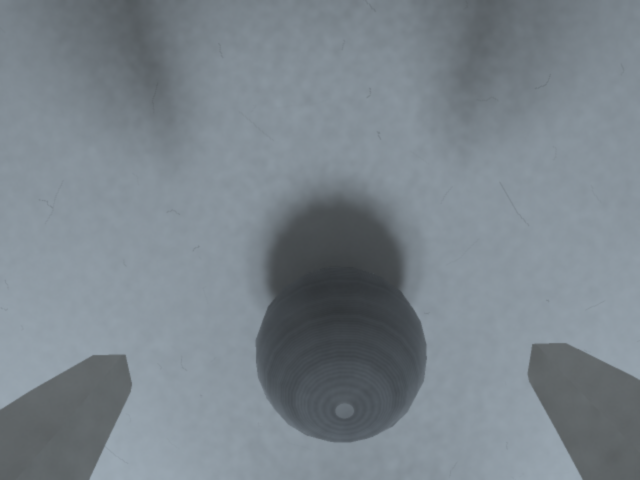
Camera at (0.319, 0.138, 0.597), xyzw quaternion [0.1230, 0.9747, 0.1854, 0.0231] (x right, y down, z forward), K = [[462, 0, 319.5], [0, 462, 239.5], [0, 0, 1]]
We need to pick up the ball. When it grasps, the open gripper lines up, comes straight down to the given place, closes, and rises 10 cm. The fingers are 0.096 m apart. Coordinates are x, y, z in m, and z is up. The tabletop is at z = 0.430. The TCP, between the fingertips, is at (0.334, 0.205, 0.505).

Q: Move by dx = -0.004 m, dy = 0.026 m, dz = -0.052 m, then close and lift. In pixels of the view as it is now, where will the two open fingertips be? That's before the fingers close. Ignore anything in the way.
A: (221, 334) and (484, 327)

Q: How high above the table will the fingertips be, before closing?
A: 0.022 m

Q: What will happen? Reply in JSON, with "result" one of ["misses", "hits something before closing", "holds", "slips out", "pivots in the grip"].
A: {"result": "holds"}
